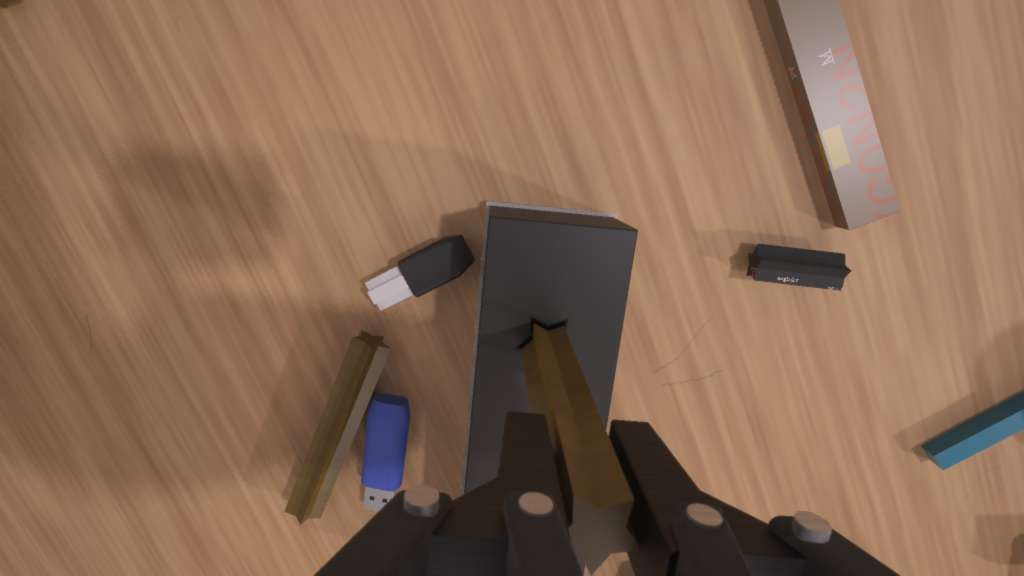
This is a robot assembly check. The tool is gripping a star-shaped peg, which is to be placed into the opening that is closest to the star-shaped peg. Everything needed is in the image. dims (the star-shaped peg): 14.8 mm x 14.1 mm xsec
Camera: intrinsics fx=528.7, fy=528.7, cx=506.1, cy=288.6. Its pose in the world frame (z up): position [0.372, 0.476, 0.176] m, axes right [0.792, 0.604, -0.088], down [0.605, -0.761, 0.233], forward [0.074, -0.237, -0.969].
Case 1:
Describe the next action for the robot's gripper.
It's lined up and straight, so slide it straight in.
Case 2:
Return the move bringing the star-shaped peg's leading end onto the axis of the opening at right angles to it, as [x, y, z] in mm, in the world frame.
[0.1, -0.1, 0.0]
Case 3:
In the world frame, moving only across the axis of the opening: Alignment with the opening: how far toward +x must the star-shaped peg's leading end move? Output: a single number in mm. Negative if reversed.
0.1
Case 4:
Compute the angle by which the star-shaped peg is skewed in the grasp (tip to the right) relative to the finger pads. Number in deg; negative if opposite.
0
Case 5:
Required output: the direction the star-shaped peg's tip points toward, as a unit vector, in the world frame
[-0.09, -0.06, -0.99]
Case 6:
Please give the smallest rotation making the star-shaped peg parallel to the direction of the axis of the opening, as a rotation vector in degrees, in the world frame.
[0, 0, 0]
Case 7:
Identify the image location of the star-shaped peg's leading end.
(546, 344)
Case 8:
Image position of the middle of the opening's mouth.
(545, 342)
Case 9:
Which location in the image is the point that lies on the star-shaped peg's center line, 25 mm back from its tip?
(555, 377)
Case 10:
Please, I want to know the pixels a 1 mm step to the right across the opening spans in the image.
3.3
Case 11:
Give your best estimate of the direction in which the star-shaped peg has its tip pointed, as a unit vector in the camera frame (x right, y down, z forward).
[-0.02, -0.25, 0.97]
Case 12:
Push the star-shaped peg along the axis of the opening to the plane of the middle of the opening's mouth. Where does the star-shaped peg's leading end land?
(545, 341)
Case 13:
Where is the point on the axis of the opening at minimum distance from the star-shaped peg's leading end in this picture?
(546, 344)
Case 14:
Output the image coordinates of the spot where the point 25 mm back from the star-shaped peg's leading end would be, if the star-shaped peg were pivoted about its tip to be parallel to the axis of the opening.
(555, 377)
